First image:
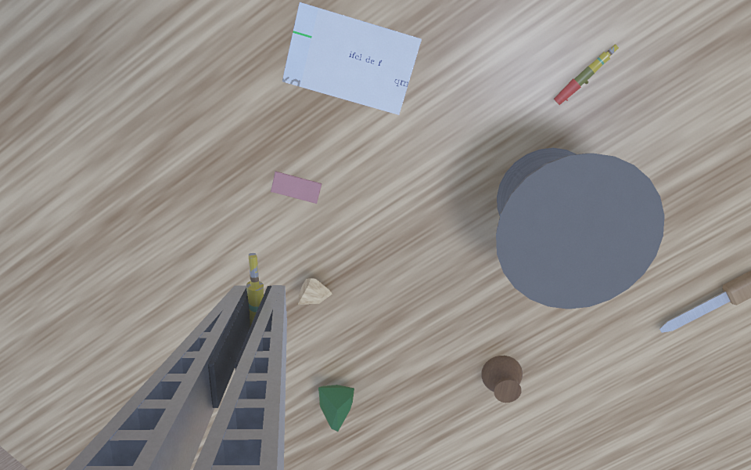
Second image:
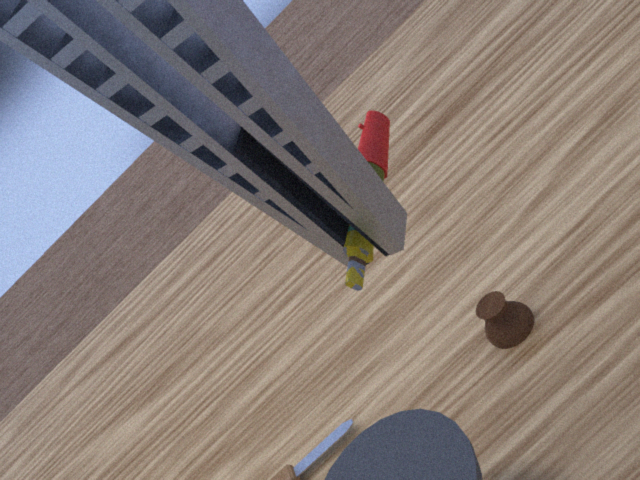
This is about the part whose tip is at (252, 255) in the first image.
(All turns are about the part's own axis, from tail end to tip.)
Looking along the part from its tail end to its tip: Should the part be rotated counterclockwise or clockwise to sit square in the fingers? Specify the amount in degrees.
19.2° counterclockwise
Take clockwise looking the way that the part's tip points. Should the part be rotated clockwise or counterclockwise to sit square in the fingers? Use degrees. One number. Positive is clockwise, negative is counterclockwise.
-19.2
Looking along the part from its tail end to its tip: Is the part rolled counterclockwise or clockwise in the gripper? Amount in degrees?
19.2° clockwise
